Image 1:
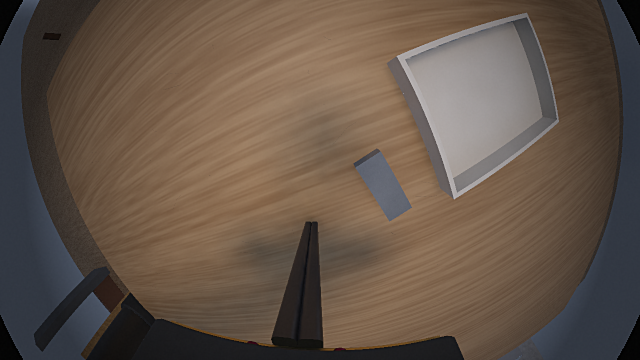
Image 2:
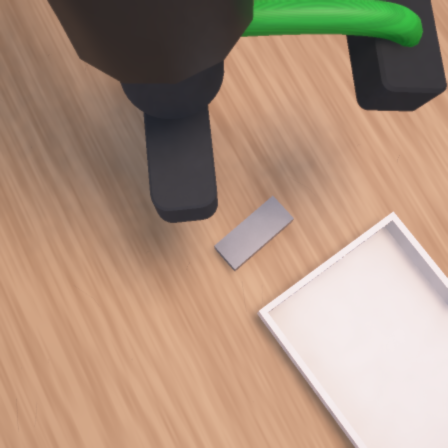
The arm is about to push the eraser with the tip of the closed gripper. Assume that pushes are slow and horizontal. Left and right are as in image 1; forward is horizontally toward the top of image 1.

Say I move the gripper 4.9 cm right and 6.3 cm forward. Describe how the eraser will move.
It slides, and turns clockwise by about 40° (seen from above).

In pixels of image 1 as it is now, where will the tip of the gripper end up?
(378, 154)

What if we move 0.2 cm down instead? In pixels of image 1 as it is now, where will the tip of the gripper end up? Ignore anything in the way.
(311, 228)

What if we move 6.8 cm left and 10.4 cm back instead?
(253, 303)
